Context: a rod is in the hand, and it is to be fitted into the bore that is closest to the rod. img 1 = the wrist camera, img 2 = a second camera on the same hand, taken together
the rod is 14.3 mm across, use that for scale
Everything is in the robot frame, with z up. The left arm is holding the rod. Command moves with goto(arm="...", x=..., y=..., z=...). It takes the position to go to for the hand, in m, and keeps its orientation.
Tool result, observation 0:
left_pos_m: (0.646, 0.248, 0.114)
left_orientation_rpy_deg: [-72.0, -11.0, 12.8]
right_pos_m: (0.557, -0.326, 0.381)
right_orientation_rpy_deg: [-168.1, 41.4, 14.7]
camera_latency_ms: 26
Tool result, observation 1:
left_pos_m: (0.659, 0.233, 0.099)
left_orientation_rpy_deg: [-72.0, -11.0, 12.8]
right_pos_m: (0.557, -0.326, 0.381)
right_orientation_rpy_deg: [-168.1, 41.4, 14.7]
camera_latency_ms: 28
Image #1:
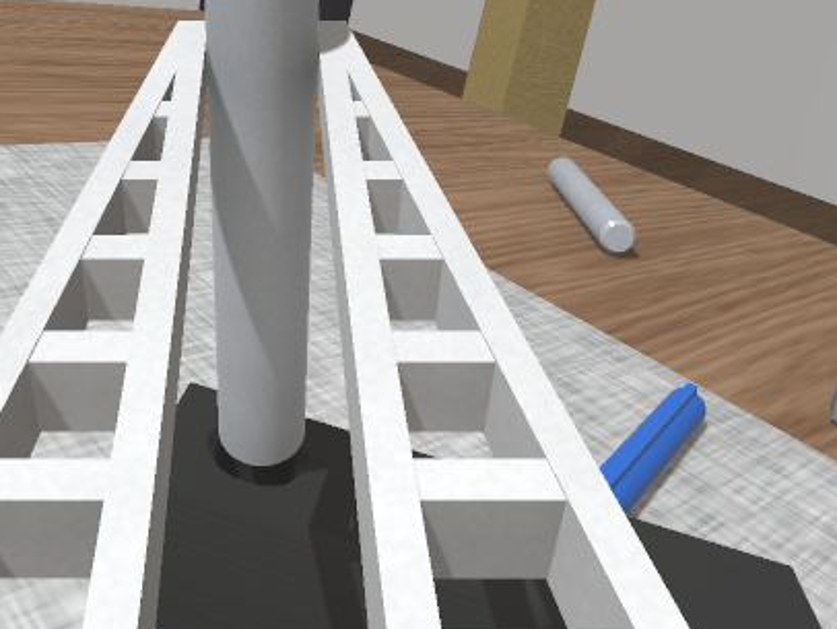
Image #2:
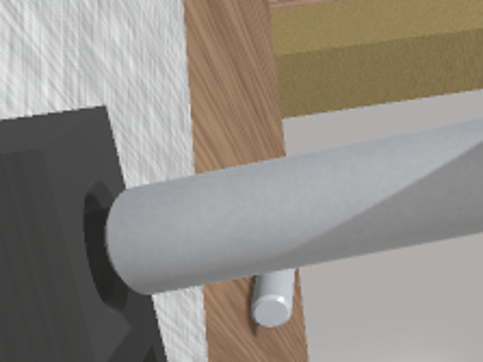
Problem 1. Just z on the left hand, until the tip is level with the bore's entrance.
goto(arm="left", x=0.659, y=0.233, z=0.096)
